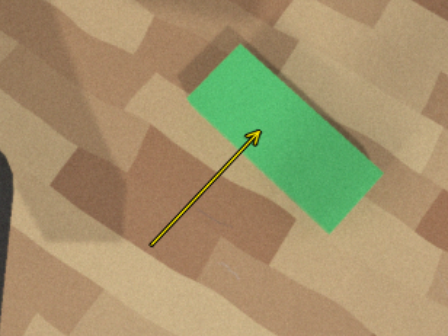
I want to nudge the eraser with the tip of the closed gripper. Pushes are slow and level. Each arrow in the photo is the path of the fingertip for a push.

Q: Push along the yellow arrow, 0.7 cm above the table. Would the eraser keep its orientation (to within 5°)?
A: No.
